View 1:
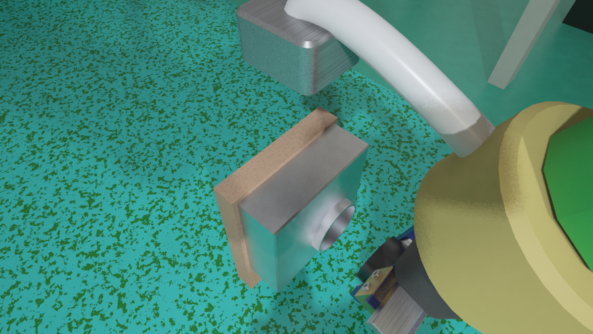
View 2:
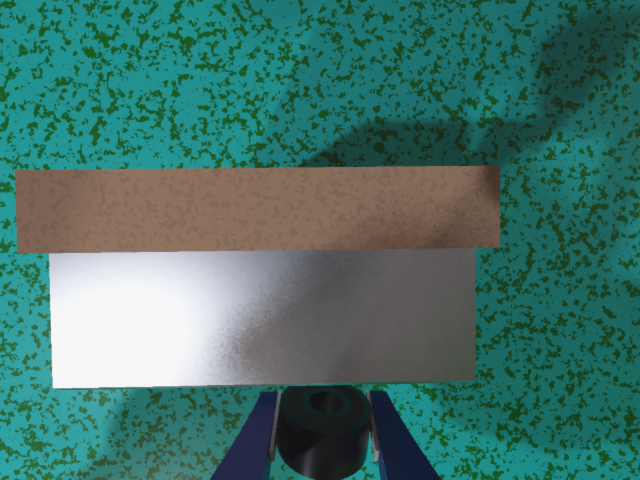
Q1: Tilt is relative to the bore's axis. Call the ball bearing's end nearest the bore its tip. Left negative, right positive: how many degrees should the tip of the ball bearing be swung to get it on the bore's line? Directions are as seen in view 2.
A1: -6°

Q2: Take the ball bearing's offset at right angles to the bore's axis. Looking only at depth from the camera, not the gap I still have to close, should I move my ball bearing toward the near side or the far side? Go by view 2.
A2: Toward the near side.

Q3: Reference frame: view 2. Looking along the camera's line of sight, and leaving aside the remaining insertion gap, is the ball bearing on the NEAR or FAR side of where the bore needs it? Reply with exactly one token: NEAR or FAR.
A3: FAR

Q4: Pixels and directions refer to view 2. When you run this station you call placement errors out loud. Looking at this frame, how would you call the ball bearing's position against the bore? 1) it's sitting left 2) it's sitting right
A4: 2

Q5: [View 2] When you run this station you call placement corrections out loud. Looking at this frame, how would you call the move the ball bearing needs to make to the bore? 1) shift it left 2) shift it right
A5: 1

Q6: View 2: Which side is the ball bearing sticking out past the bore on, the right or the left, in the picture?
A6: right

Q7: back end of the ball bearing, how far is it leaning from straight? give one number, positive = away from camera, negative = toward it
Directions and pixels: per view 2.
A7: +2°

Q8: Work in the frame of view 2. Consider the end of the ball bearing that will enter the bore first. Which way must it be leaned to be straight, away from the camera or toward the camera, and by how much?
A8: Away from the camera, 2°
